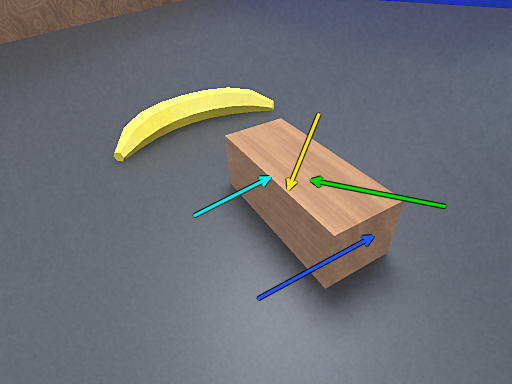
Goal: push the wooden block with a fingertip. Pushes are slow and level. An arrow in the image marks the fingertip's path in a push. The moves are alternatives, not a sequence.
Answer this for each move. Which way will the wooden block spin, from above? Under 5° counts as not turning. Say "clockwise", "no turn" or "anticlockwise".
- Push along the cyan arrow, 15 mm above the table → clockwise
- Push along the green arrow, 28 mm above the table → clockwise
